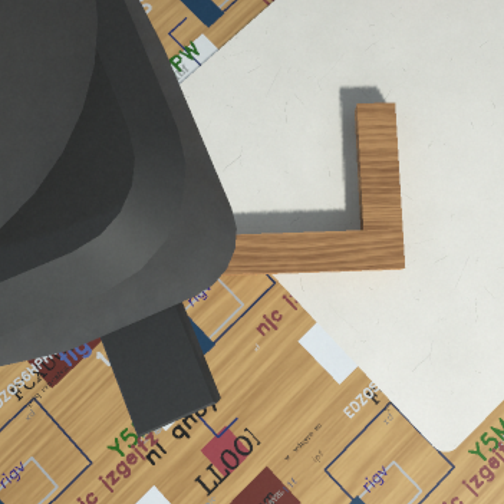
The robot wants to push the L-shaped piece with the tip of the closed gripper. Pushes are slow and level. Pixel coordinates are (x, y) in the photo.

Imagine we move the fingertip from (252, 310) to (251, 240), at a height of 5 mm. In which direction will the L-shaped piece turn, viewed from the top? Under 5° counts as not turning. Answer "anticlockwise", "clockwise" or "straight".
clockwise
